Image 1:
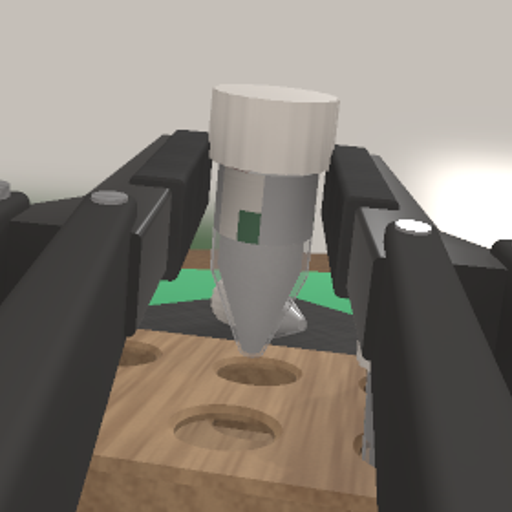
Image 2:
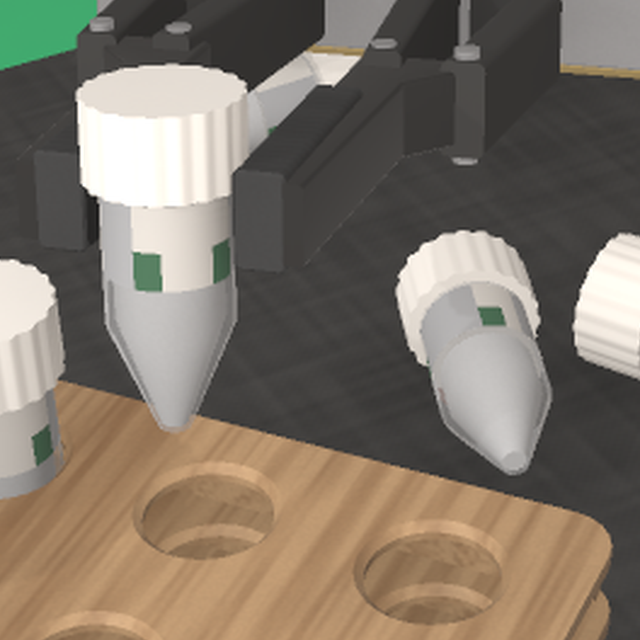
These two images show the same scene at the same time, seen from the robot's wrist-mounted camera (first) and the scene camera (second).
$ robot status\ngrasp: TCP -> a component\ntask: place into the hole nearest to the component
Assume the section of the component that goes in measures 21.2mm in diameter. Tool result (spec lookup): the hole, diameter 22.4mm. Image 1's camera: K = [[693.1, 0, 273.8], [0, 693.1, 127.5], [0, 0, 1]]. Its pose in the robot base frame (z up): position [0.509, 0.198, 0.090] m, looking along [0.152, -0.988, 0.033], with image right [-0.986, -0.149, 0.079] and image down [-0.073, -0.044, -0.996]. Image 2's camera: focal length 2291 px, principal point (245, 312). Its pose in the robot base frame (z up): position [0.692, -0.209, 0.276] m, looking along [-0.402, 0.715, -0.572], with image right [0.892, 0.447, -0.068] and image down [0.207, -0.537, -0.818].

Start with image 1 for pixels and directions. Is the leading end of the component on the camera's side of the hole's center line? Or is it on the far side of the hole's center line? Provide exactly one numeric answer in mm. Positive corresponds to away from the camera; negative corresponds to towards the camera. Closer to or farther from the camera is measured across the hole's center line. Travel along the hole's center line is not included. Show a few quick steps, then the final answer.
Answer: Image 1: lower end at (251, 352), hole at (225, 425)
Image 2: lower end at (175, 425), hole at (207, 509)
Let g be the gap along the axis, d the offset away from image 1's camera, and s the offset to the right in image 1
s ≈ 4.5 mm
In image 1 it looks 15.3 mm out along the axis: 0.93 g + 0.37 d - 0.01 s = 15.3
In image 2 it looks 14.3 mm out along the axis: 0.77 g - 0.6 d + 0.23 s = 14.3
Solving: g = 16.7 mm, d = -0.6 mm
Answer: -0.6
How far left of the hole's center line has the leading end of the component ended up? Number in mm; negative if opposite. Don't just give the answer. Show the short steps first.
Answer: Lower end at (251, 352), hole at (225, 425)
Gap along the axis ≈ 16.7 mm
Pushed straight in, it lands at (245, 428)
Its miss has a component of 20.3 px right
Scale that way ≈ 4.54 px/mm
Offset = 20.3 / 4.54 = 4.5 mm
Answer: -4.5
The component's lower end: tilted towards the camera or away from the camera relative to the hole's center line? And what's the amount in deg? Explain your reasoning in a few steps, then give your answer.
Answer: If it were straight, the component would be seen about 74° from end-on
It's seen about 63° from end-on
Its back end leans 74 - 63 = 11° towards the camera, so its lower end points away from the camera
Answer: 11° away
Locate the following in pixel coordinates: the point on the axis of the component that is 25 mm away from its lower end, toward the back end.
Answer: (261, 244)
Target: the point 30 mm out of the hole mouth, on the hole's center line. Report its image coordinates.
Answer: (235, 289)
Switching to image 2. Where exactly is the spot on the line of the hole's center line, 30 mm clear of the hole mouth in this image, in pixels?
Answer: (193, 366)
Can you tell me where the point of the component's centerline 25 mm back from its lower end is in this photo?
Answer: (169, 285)
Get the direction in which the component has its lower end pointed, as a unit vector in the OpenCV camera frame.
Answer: [0.02, 0.91, 0.41]
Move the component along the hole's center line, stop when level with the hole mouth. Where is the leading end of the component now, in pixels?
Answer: (183, 503)
